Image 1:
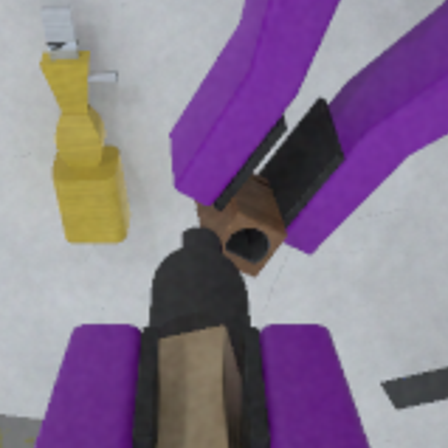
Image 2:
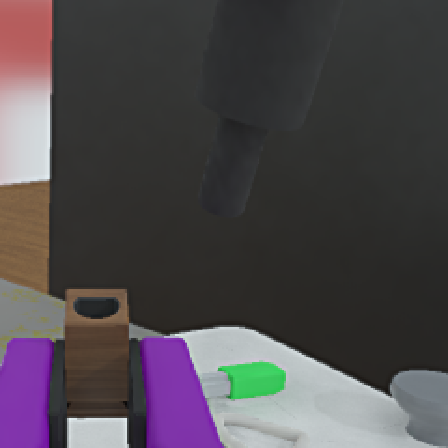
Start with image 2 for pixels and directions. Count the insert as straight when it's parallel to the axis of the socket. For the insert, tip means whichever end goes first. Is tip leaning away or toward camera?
away
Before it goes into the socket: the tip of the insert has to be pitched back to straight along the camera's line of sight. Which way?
Toward the lens
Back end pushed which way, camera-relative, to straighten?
Away from the camera.
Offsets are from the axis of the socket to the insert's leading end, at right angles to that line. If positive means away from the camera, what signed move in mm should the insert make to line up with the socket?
+6.2 mm
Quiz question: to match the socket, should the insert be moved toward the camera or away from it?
Away from it
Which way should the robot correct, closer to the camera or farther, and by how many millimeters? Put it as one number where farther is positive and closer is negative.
+6.2 mm
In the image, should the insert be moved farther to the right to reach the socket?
No
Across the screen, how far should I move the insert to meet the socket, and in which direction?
20.9 mm to the left
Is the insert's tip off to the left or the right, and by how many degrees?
The left, 10.1°
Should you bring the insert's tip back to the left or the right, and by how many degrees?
The right, 10.1°
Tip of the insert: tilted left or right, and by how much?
Left by 10.1°
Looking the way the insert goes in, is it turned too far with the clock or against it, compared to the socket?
With it
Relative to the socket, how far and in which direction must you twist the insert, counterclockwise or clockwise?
Twist it 43.7° counterclockwise.
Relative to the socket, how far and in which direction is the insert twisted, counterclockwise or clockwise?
It's twisted 43.7° clockwise.
